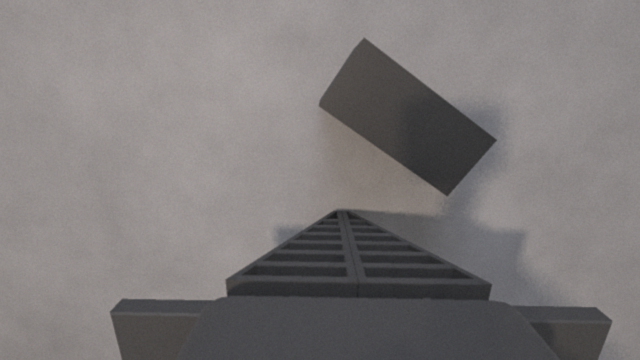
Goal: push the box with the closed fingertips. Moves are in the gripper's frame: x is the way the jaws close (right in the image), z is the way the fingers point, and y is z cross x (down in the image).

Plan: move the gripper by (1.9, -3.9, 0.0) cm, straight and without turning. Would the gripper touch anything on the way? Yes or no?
Yes

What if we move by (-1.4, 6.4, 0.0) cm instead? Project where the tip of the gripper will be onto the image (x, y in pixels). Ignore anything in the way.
(314, 318)

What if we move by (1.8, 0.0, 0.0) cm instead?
(375, 220)
